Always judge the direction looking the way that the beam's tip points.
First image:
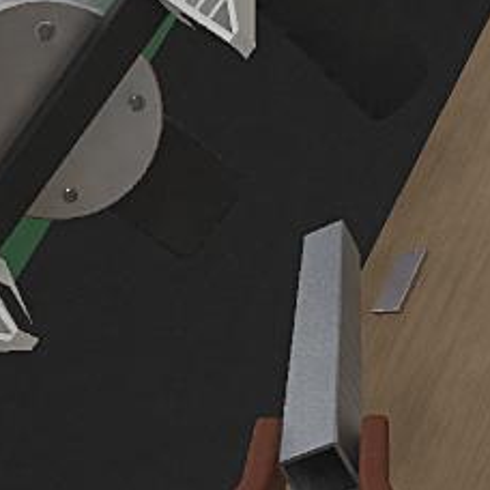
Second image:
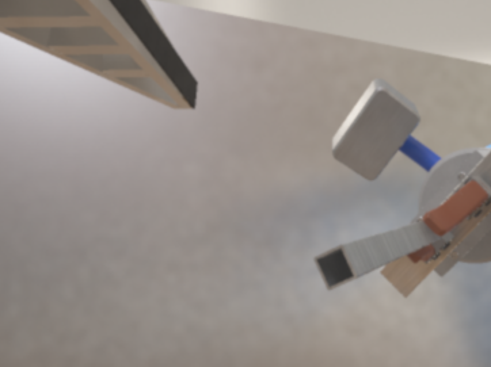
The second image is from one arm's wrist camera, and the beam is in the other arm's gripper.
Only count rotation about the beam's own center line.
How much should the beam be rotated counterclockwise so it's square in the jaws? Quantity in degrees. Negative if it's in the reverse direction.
-21
